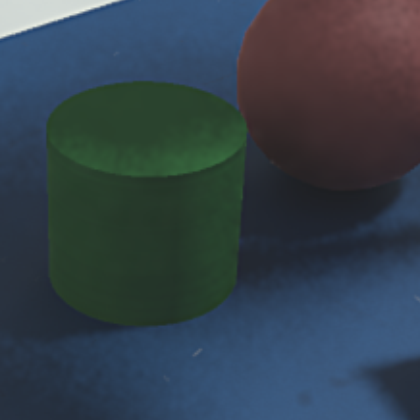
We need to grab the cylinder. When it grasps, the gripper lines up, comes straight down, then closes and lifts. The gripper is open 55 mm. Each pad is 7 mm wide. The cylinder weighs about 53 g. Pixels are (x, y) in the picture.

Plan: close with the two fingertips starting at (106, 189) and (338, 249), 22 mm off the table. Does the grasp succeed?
No
